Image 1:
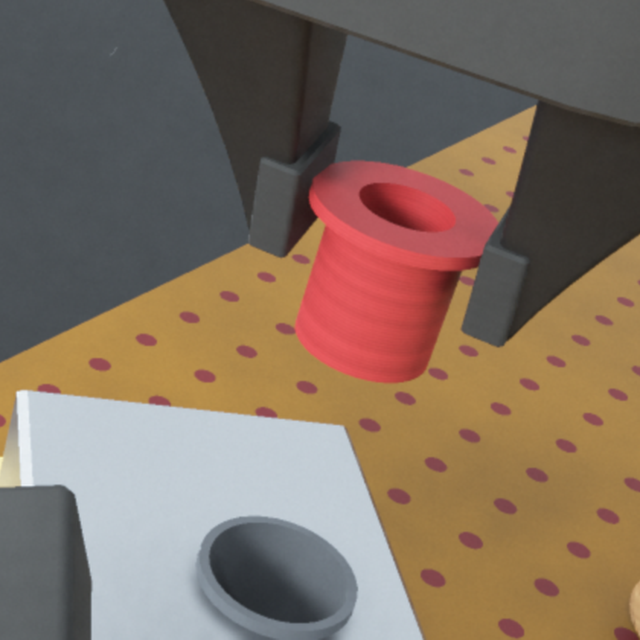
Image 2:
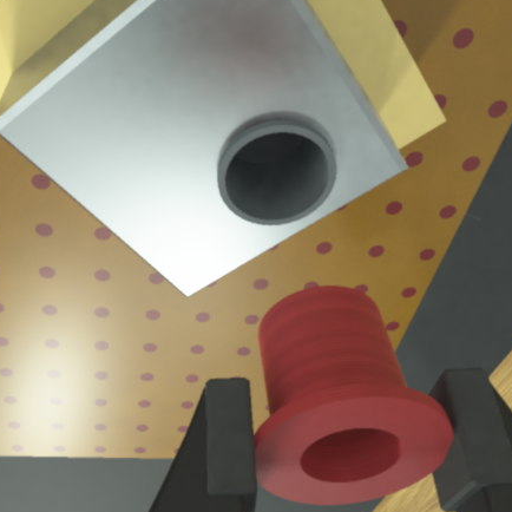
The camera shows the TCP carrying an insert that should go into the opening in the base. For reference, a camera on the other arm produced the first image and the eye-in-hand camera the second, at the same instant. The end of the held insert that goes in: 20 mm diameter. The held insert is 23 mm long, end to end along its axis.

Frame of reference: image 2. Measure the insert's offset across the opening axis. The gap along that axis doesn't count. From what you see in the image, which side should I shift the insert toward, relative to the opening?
The left
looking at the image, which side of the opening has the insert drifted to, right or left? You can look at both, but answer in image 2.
right
